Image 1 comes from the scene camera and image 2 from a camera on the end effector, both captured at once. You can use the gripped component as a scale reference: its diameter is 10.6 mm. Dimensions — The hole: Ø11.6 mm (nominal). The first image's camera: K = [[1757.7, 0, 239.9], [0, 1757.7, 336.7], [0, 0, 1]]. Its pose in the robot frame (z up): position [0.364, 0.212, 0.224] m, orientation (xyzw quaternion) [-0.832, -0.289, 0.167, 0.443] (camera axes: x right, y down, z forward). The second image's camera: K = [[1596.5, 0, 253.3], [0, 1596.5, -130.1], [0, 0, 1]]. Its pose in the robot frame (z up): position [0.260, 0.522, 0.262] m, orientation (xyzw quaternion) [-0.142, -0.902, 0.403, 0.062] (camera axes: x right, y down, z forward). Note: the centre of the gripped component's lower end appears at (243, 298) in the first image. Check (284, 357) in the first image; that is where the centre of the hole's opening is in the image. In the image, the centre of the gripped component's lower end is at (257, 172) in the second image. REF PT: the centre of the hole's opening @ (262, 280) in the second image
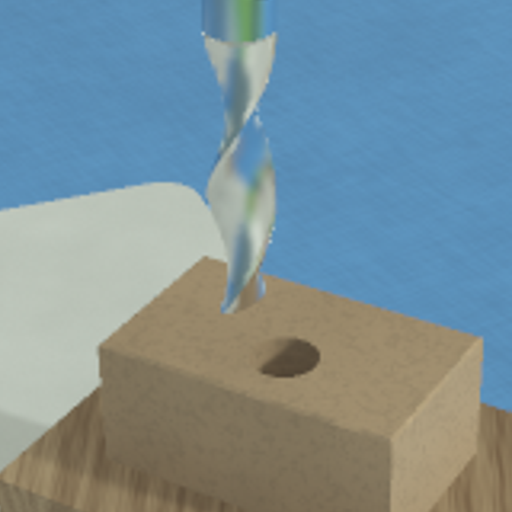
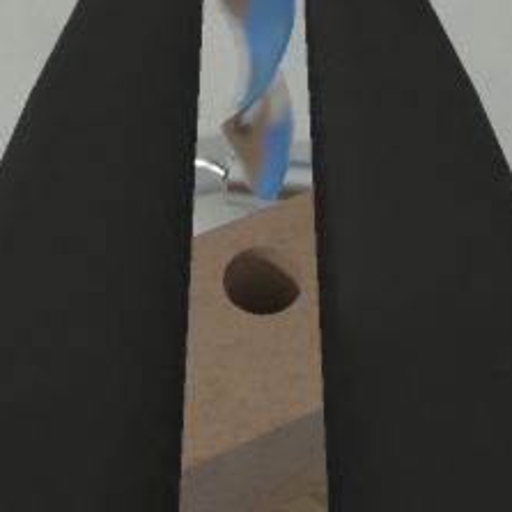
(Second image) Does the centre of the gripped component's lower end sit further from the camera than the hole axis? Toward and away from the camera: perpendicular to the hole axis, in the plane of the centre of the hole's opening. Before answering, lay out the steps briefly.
The second image: bottom at (257, 172), hole at (262, 280)
The first image: bottom at (243, 298), hole at (284, 357)
Let g be the gap along the axis, d the offset away from the second image's camera, and s the offset to the right in the second image
s ≈ -0.8 mm
In the second image it looks 14.8 mm out along the axis: 0.55 g + 0.83 d = 14.8
In the first image it looks 9.2 mm out along the axis: 0.83 g - 0.31 d + 0.47 s = 9.2
Solving: g = 14.6 mm, d = 8.2 mm
So: Yes

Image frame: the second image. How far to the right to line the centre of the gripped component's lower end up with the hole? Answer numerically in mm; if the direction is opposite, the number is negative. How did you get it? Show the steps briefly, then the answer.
Bottom at (257, 172), hole at (262, 280)
Gap along the axis ≈ 14.6 mm
Pushed straight in, it lands at (257, 233)
Its miss has a component of 5.6 px to the left
Scale that way ≈ 6.83 px/mm
Offset = 5.6 / 6.83 = 0.8 mm
So: 0.8
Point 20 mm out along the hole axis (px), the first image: (283, 250)
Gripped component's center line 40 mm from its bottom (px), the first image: (239, 60)
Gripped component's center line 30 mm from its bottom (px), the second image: (255, 30)
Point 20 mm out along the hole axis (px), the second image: (263, 195)
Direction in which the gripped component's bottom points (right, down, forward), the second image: [0.01, 0.74, 0.67]
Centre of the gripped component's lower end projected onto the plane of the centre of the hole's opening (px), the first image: (245, 375)

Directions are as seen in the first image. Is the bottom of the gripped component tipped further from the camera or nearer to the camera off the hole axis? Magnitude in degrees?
0 deg
